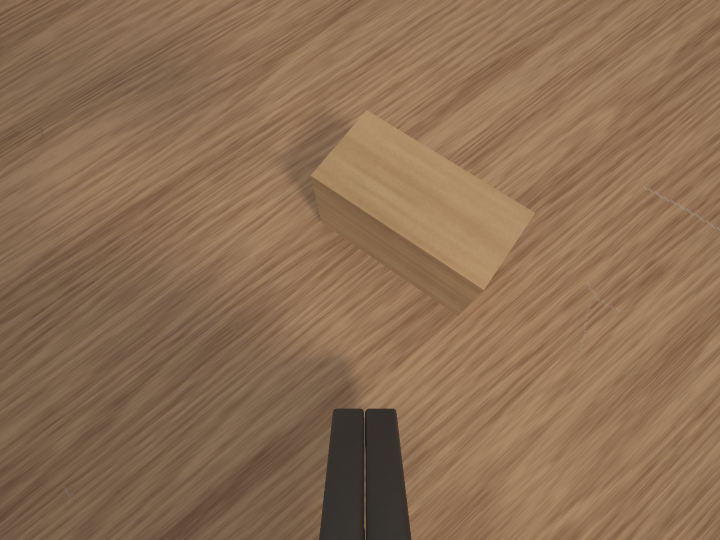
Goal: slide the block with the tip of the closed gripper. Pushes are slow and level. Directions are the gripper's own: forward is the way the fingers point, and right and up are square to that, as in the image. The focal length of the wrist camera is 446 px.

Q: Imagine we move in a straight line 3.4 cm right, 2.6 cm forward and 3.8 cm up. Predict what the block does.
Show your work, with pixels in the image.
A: The push goes from (364, 446) to (490, 262).
In the image, it goes mostly up.
The center of mass is at (414, 218). Projected to the push's height, it's at (416, 213).
The push's line passes right of the center of mass.
Pushing up, right of the center of mass, turns it counterclockwise.
Answer: It slides, and turns counterclockwise by about 35° (seen from above).

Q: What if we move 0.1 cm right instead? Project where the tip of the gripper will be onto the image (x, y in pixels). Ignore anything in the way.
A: (369, 446)

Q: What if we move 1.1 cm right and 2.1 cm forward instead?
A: (402, 396)

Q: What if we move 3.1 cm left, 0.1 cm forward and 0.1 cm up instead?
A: (237, 439)

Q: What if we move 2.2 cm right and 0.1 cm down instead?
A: (455, 448)

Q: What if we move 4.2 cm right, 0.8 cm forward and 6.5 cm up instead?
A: (561, 164)

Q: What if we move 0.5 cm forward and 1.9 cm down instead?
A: (365, 495)
